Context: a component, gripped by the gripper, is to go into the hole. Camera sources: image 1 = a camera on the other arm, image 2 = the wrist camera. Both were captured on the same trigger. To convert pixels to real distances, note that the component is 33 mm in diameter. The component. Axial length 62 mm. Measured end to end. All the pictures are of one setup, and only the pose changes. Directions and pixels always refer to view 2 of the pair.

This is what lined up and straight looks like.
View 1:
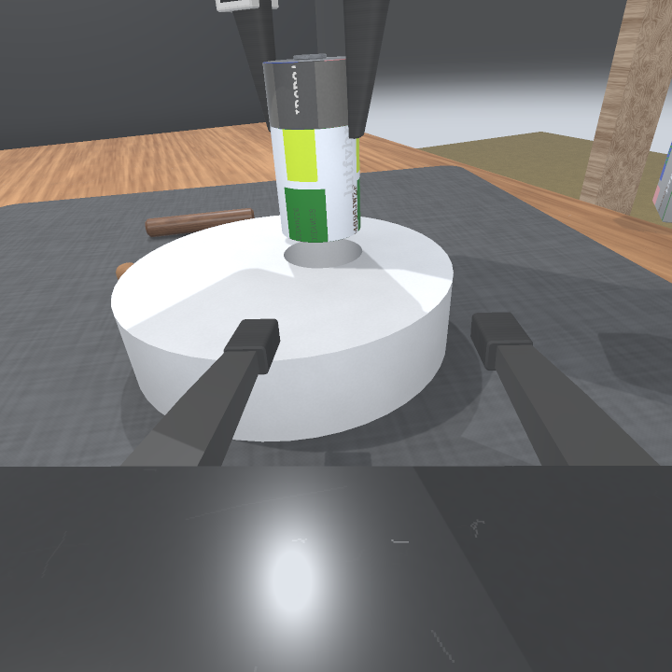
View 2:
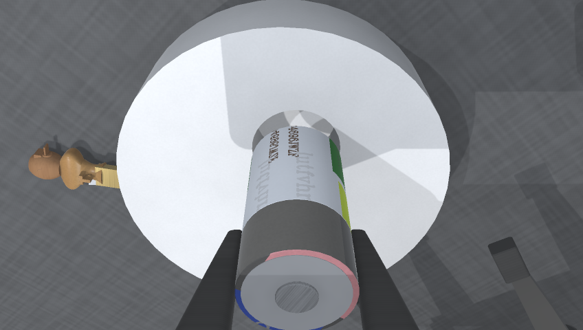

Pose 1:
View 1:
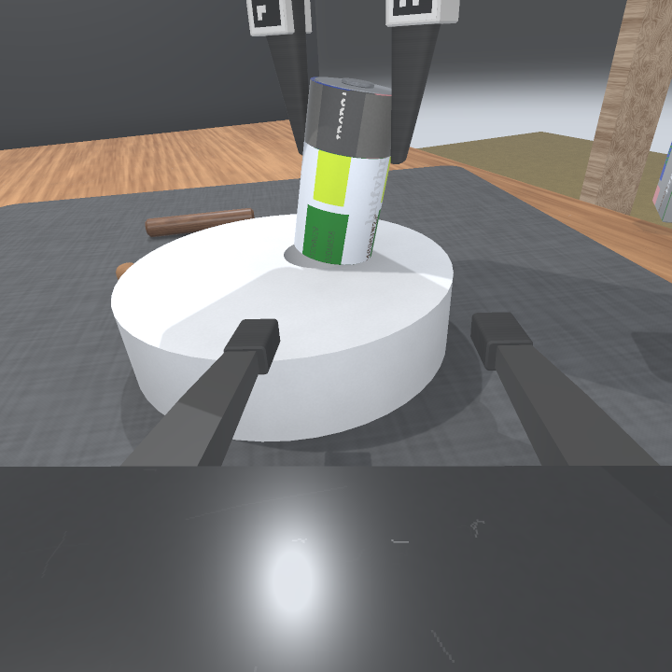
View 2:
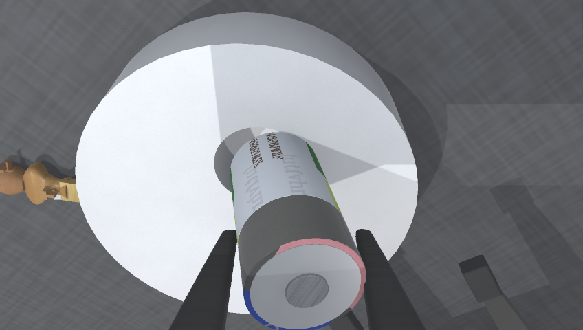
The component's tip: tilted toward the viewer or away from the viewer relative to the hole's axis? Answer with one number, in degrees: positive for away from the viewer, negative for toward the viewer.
5.7

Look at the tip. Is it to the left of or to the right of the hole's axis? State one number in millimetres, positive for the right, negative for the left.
5.8
